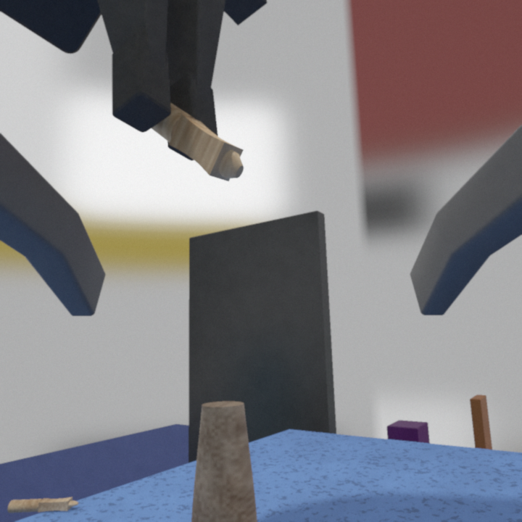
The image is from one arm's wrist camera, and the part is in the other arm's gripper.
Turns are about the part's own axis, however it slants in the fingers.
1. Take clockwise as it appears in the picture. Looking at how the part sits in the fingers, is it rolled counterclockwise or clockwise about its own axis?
Counterclockwise
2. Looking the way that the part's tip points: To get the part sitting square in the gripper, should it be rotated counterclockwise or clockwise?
Counterclockwise
